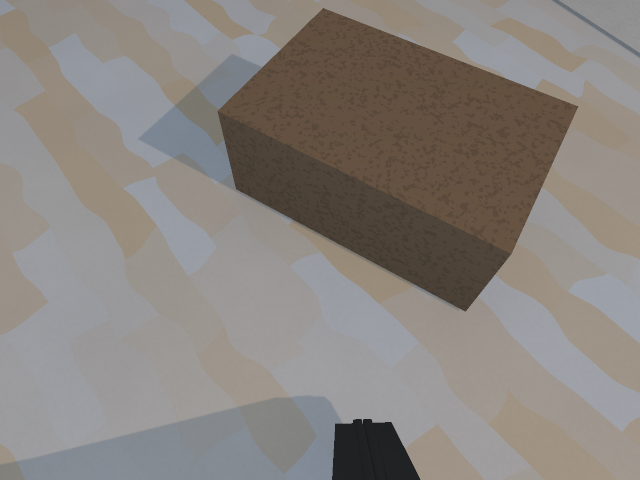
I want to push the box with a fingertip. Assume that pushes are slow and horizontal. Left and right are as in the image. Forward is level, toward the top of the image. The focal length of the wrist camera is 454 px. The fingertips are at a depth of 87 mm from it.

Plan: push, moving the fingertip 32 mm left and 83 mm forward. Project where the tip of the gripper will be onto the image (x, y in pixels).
[236, 128]

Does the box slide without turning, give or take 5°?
No.

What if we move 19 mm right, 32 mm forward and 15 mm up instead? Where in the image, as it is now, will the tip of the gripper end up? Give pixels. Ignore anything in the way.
[455, 269]

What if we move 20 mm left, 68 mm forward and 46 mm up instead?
[257, 10]

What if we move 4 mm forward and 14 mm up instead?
[368, 415]
